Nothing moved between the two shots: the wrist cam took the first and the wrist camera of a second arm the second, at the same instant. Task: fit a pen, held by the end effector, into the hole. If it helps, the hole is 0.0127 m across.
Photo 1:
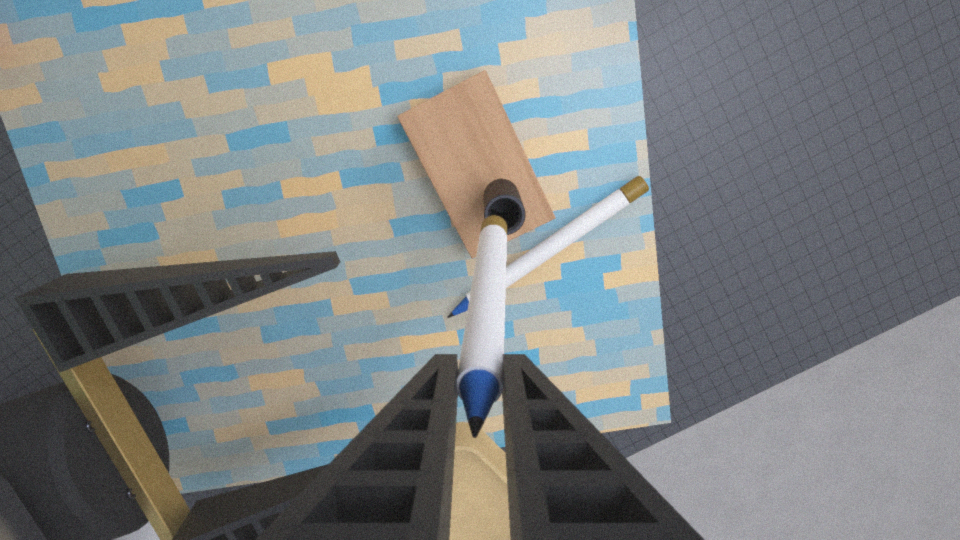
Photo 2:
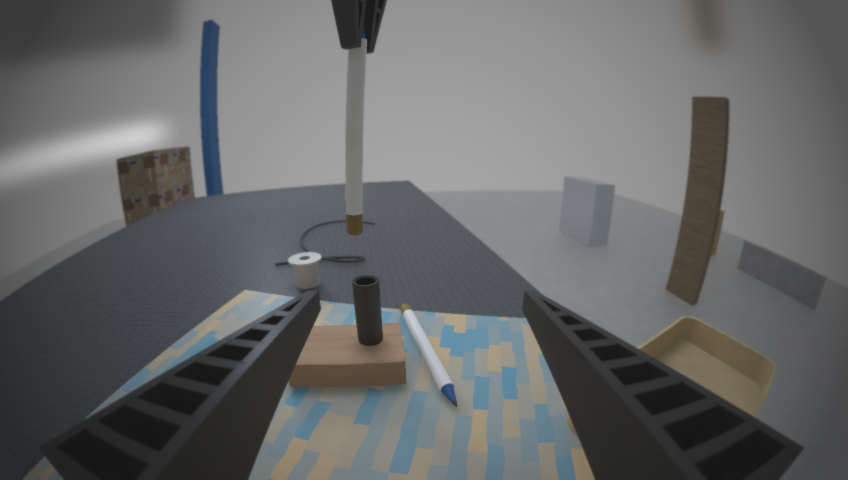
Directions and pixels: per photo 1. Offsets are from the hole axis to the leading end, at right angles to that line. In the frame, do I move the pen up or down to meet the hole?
down
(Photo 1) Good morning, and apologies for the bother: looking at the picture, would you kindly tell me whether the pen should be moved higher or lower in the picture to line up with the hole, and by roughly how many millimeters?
Lower, by 2.1 mm
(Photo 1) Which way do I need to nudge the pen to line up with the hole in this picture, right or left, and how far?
Right, 5.3 mm
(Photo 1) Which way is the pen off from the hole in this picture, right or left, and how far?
Left, 5.3 mm
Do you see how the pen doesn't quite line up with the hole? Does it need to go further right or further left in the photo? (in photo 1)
It needs to go further right.
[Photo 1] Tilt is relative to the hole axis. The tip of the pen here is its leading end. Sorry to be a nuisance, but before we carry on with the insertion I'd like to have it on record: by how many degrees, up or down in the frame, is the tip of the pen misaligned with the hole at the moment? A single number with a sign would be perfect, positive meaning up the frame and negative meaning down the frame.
+4°
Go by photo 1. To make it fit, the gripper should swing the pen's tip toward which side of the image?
Left
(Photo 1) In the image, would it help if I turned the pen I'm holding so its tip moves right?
No
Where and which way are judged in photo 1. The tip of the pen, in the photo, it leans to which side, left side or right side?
right
